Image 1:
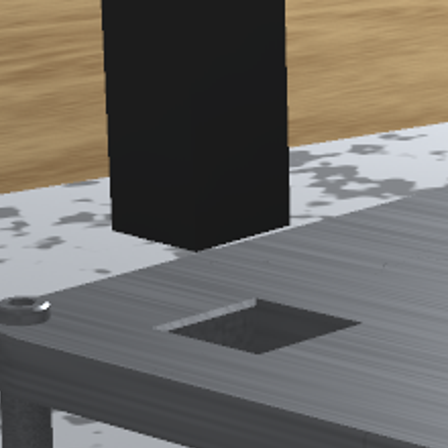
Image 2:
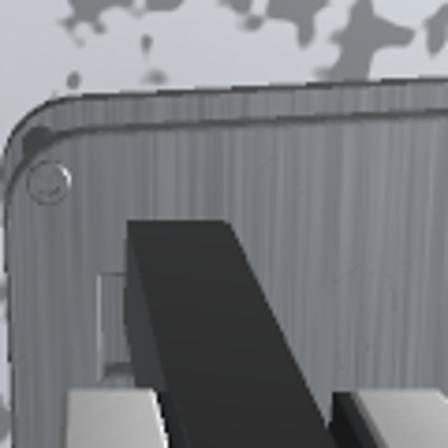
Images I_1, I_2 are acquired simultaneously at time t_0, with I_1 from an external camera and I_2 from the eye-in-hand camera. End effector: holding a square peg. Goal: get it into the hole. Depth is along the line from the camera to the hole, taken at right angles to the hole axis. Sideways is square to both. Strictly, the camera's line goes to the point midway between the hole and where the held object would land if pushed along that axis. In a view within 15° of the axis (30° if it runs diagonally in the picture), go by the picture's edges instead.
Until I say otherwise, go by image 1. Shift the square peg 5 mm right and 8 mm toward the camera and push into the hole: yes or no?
No. Turn the square peg 3° counterclockwise, as seen from its back end. Then make that move, and push it straight in.

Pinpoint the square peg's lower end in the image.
(200, 228)

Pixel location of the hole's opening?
(256, 325)

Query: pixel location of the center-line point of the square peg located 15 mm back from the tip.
(195, 73)

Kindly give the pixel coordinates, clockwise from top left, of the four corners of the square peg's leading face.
(112, 230), (205, 204), (290, 225), (196, 252)

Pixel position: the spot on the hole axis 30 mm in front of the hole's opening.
(253, 6)

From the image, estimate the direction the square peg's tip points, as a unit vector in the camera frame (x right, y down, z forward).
[0.07, 0.92, 0.38]

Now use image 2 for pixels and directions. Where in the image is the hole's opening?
(153, 326)

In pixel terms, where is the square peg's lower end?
(175, 270)

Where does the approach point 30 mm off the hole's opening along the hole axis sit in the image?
(182, 405)

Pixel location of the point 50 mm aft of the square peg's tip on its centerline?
(220, 415)

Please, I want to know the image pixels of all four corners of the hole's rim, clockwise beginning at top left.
(101, 278), (205, 273), (205, 372), (102, 377)

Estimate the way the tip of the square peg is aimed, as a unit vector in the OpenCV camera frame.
[0.04, -0.39, 0.92]

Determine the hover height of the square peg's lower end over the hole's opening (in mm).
8 mm

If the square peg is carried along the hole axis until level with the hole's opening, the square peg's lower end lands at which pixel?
(168, 254)

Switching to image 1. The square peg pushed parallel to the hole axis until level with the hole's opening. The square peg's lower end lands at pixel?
(202, 305)

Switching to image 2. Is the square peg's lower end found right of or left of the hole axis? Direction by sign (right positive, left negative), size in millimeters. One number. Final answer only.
5

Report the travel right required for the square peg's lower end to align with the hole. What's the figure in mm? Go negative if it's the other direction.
-5
